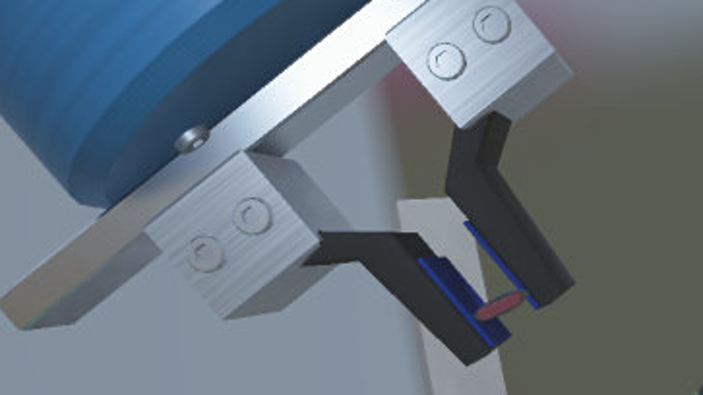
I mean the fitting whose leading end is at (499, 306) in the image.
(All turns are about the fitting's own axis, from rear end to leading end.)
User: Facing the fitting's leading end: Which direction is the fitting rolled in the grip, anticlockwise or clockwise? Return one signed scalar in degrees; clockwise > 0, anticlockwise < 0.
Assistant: +14
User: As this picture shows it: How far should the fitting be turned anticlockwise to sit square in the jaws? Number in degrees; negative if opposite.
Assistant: +14
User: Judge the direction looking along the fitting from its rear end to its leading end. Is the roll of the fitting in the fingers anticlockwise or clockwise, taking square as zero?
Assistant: Anticlockwise
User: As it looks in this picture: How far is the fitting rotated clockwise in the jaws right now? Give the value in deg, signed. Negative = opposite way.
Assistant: +14
